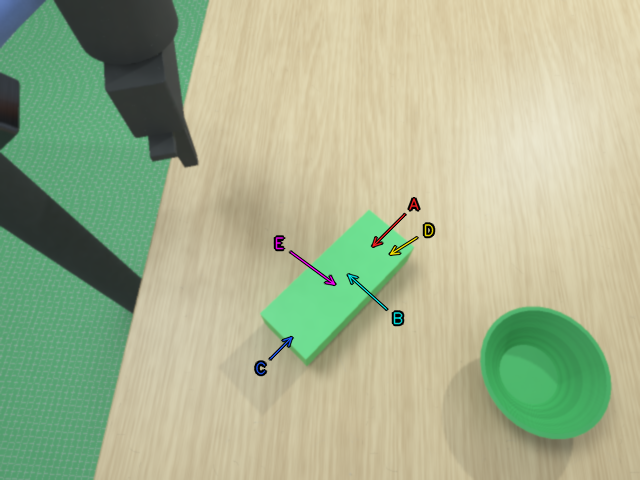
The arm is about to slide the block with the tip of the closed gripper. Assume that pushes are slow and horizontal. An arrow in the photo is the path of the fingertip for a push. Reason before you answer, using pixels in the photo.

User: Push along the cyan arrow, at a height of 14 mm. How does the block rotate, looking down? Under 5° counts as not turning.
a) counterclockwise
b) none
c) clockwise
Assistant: Center of mass: (338, 285)
Path: (386, 309) to (348, 275)
Looking along the push, its line passes 15 mm right of the center of mass.
Pushing on the right turns it counterclockwise.
Answer: a
